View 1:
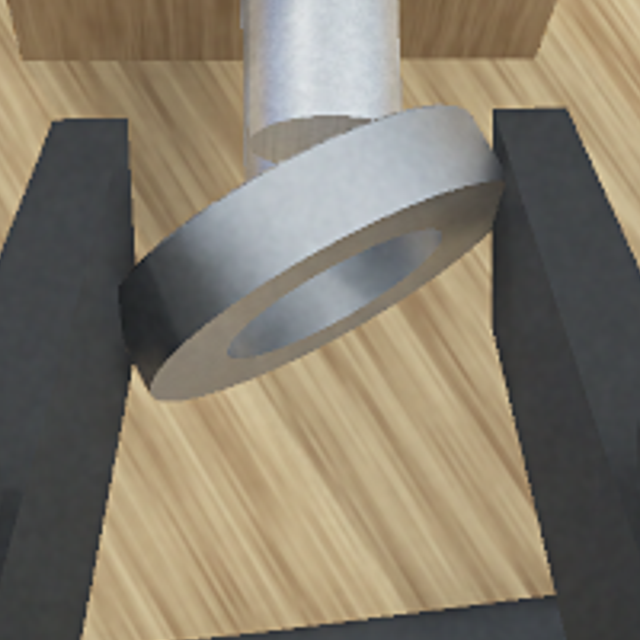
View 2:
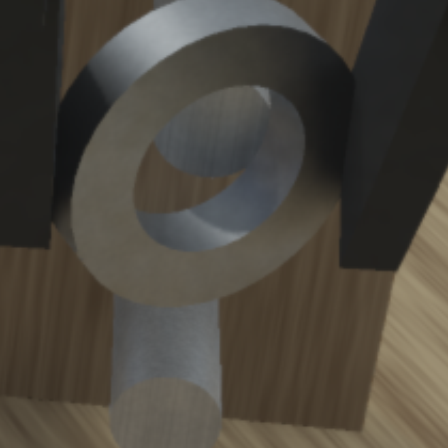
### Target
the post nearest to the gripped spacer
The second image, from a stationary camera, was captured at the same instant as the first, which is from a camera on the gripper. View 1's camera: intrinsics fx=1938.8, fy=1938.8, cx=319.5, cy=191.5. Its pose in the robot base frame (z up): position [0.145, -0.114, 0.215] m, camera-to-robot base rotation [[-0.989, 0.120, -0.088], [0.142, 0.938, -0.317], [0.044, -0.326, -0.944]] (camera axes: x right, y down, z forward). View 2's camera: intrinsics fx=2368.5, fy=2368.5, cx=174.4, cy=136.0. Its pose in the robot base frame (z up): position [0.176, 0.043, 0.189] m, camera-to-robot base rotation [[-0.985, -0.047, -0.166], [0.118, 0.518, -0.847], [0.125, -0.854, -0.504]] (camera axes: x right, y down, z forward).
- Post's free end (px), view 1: (326, 143)
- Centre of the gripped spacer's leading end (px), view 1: (292, 218)
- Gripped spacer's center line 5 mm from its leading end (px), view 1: (322, 271)
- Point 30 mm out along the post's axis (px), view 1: (335, 503)
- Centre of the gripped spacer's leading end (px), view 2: (187, 133)
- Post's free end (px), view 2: (211, 126)
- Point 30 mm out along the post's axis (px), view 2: (216, 285)
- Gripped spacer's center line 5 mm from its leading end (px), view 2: (210, 158)
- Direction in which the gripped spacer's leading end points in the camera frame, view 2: [-0.46, -0.51, 0.73]
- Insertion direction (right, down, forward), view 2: [0.00, -0.51, 0.86]
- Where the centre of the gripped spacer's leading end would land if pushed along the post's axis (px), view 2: (186, 96)
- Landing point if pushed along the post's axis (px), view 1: (290, 129)
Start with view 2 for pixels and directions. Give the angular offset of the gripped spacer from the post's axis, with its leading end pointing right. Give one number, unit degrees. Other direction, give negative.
-27
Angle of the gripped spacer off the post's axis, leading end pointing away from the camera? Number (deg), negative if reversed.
-5
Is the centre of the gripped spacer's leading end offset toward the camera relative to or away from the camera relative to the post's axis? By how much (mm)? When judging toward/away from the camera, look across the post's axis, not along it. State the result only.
Toward, 3.7 mm
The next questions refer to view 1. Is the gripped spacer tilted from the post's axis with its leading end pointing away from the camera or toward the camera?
Toward
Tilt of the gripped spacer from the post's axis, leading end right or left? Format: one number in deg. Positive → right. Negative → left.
-28
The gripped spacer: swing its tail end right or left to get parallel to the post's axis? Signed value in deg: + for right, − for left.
-28
